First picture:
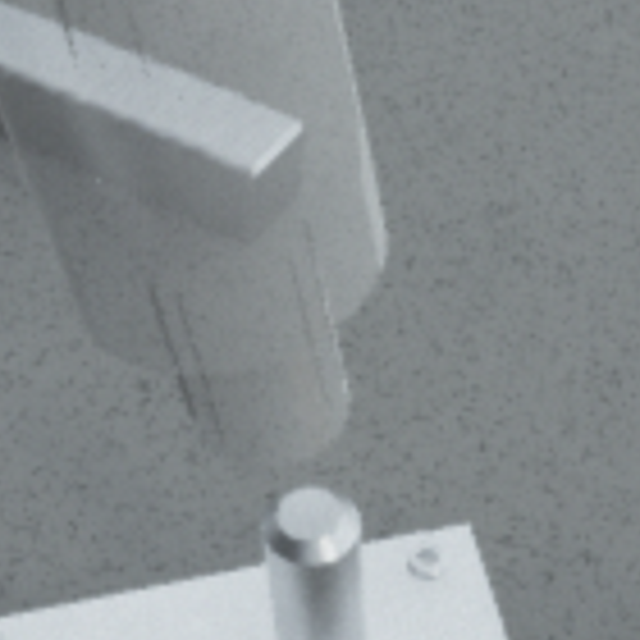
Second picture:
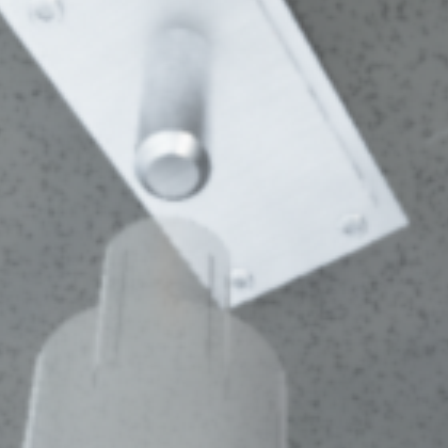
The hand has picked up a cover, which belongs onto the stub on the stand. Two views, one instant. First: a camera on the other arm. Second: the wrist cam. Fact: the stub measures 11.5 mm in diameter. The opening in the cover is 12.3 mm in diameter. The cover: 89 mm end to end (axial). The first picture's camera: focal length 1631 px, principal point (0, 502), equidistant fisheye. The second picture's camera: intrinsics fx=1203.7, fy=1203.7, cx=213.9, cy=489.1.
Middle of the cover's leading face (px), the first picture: (271, 413)
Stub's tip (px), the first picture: (309, 514)
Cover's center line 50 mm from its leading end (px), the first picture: (158, 29)
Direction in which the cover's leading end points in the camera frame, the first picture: [0.31, 0.64, 0.71]
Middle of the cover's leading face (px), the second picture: (168, 263)
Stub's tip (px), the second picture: (172, 175)
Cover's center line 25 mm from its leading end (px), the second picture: (159, 402)
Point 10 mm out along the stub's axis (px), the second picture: (170, 215)
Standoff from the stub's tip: 16.6 mm
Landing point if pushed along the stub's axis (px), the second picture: (171, 194)
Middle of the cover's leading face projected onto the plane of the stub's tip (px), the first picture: (283, 506)
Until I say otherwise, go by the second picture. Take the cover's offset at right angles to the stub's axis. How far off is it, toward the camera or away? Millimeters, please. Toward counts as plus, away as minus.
-3.3 mm
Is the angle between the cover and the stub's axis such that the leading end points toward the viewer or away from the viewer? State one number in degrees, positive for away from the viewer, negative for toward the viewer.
-7.0
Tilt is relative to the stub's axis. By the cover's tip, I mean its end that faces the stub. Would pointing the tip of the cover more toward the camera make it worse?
Yes
